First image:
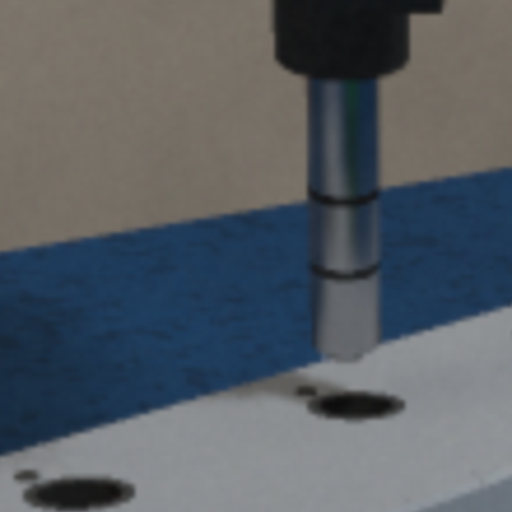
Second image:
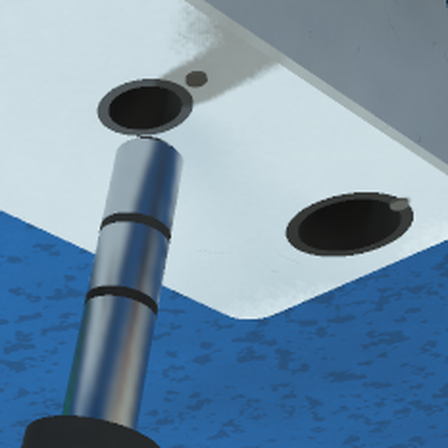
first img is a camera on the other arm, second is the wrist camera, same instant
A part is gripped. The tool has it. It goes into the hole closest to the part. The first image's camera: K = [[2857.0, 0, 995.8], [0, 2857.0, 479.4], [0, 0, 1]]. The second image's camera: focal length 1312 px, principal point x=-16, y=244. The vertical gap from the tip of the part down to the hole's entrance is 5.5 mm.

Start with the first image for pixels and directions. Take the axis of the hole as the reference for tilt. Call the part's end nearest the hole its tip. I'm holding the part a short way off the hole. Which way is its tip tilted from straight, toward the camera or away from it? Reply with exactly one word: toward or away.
away
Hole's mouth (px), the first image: x=356, y=406
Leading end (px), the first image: x=346, y=349
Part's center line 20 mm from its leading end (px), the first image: x=343, y=157
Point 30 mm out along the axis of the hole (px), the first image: x=351, y=91
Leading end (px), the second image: x=151, y=150
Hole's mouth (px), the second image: x=145, y=108
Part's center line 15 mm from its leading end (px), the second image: x=124, y=289
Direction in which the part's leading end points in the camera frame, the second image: [0.22, -0.85, 0.49]
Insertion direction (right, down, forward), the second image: [-0.02, -0.86, 0.50]
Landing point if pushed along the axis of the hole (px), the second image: x=146, y=102
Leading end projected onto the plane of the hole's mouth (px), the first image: x=347, y=405

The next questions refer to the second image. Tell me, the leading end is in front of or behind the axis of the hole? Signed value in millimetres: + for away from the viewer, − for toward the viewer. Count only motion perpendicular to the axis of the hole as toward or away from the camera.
-1
